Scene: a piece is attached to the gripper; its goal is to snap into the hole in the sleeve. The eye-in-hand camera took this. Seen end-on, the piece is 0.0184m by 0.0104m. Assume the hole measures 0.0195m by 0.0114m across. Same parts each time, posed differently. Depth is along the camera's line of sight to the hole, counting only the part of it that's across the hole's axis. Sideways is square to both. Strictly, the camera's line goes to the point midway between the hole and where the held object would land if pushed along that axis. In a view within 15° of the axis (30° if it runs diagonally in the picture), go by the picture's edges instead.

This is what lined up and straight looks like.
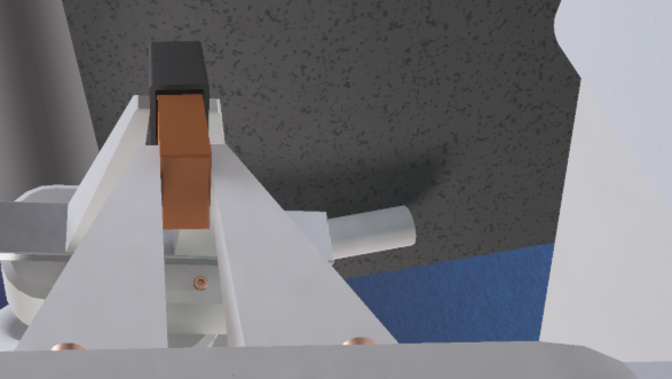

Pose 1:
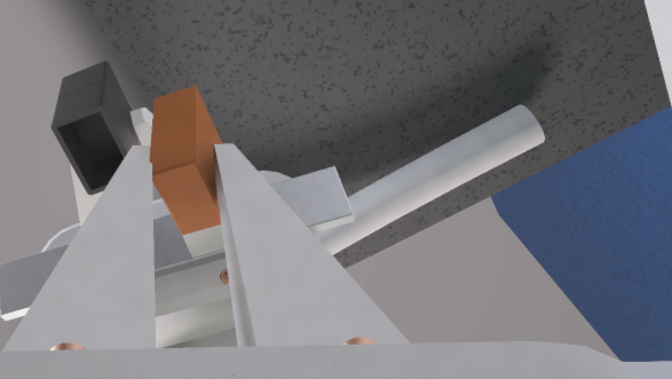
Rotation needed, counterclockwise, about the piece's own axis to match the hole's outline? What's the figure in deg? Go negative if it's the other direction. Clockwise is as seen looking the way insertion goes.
0

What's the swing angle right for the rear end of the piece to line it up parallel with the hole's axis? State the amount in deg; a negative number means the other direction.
3

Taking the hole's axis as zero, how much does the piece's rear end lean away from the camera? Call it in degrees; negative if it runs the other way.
7

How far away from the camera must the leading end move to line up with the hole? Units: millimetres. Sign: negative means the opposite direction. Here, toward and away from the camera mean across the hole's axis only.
9

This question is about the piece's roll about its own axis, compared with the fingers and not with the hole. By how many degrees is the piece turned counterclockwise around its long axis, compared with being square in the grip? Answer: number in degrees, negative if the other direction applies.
22
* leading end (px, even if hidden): (189, 121)
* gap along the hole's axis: 1 mm

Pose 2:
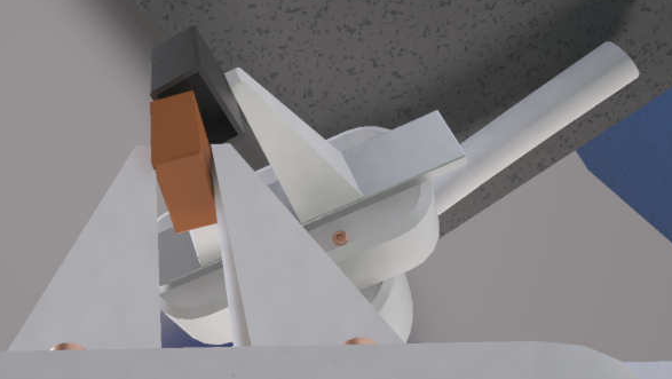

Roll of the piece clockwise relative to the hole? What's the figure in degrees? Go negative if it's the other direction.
15

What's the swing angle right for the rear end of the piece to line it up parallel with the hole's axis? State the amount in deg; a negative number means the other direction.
-1

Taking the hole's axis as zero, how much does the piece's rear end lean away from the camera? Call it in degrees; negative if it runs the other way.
1

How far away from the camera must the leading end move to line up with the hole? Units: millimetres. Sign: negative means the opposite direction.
-3

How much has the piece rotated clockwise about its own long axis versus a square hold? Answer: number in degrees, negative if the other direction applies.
-16
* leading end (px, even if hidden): (181, 128)
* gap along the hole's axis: 1 mm

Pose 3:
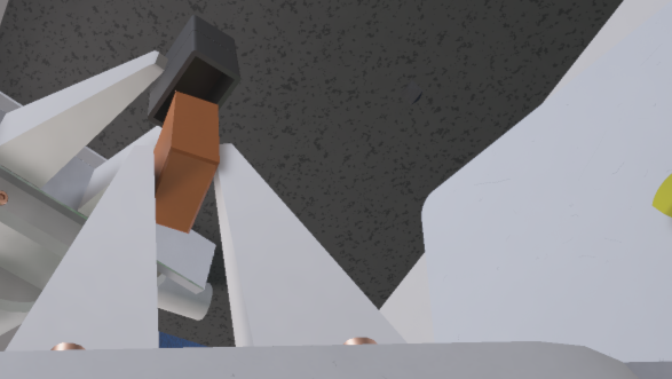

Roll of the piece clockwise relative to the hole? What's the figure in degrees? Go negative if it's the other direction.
-13

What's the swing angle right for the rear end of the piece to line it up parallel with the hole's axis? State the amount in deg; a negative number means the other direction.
1

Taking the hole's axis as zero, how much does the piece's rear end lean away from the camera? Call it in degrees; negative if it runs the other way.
0

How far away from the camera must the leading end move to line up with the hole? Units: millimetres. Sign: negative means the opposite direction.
-4

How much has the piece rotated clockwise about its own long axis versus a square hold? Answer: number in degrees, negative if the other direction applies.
19
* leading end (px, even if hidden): (184, 130)
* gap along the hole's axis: 9 mm

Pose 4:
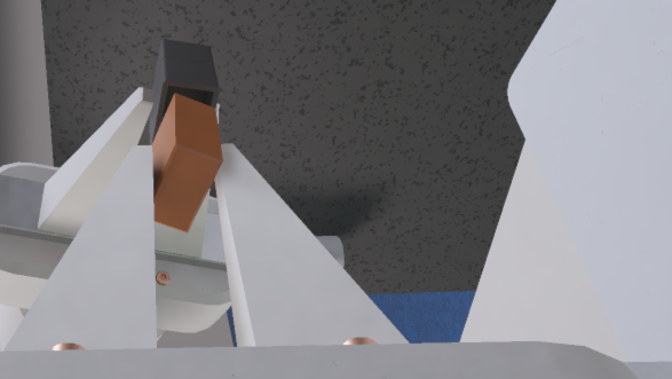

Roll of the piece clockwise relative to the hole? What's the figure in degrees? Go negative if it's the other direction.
13

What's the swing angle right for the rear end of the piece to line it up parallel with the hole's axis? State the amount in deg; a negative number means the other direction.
1

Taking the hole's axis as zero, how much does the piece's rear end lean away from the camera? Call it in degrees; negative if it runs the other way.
-4

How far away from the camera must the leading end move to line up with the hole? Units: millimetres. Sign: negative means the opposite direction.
2

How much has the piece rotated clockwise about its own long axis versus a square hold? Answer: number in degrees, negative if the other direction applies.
23
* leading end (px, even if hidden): (180, 132)
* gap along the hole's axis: 8 mm

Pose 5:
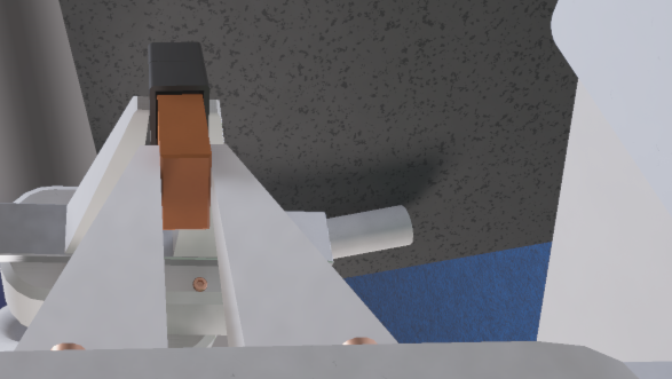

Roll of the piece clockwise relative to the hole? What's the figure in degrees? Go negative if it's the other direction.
0

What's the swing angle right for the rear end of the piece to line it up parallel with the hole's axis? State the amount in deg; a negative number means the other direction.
0

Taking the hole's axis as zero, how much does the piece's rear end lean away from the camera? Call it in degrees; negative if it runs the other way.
0

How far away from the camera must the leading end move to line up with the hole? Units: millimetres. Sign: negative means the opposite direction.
0

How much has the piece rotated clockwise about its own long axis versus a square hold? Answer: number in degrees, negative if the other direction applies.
0
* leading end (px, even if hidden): (179, 128)
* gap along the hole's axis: 1 mm

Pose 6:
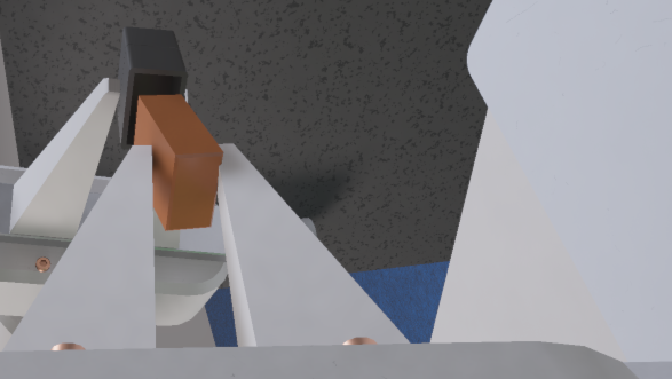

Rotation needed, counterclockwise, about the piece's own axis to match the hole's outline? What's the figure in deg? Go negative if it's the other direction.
-1

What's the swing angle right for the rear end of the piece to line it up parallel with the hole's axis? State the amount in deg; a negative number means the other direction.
-11

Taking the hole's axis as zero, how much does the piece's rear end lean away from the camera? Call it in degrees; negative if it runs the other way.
2

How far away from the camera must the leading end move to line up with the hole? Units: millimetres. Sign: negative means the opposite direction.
-2

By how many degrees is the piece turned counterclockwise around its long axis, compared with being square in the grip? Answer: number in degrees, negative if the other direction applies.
-7
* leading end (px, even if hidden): (155, 129)
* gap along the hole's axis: 6 mm

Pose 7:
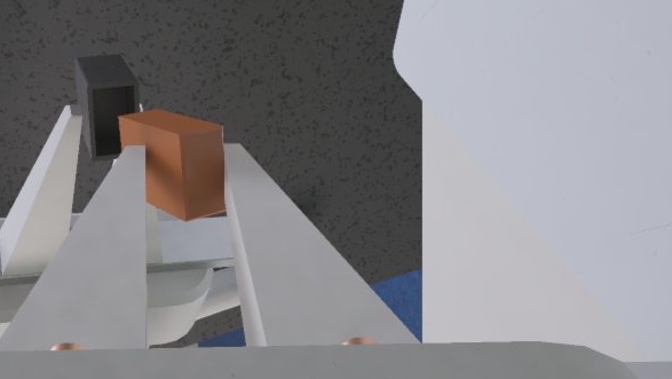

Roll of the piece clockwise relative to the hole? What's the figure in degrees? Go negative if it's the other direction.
0

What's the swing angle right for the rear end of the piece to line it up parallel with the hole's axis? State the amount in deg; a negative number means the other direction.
-19

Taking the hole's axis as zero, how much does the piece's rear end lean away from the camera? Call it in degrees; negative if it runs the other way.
-2

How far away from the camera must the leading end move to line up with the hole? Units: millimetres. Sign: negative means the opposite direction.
1

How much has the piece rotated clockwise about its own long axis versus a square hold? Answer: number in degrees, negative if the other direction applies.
-4
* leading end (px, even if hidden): (140, 150)
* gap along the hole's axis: 27 mm
